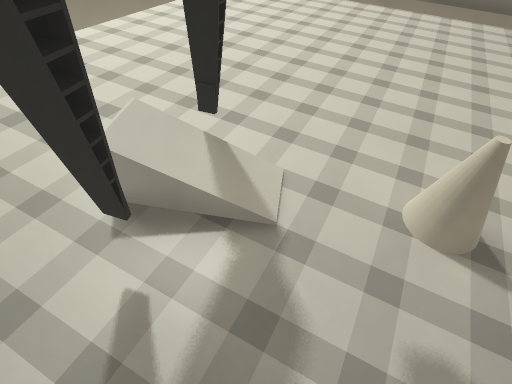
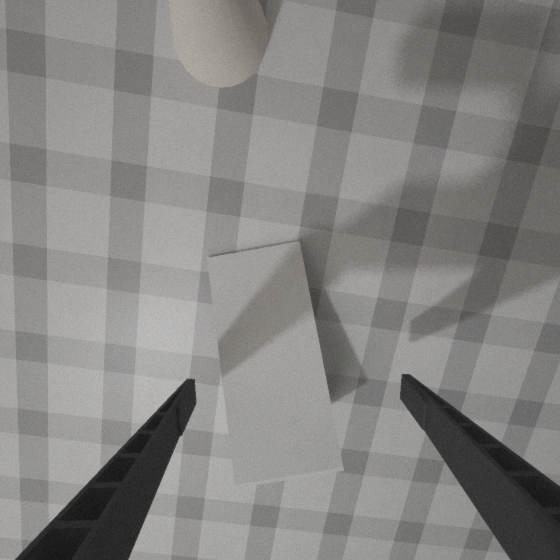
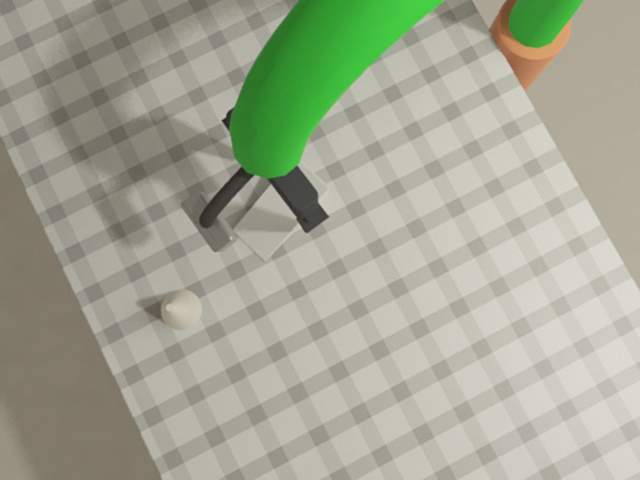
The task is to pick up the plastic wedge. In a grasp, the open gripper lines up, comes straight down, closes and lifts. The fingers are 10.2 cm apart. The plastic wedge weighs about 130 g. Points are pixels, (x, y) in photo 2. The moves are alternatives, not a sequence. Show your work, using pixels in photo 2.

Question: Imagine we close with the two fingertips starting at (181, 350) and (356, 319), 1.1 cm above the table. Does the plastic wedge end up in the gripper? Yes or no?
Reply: Way in: clear.
The fingers overlap it by 1.5 cm from their tips.
Width at the pads: 5.3 cm
Once gripped, the pads press on it head-on.
Weight: about 130 g
Center of mass: (275, 374), 2.2 cm horizontally from the middle of where it's gripped
The pads can hold that.
Answer: Yes

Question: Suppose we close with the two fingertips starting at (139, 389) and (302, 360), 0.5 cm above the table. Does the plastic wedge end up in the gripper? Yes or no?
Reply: Way in: a finger hits the plastic wedge at (312, 398).
Answer: No
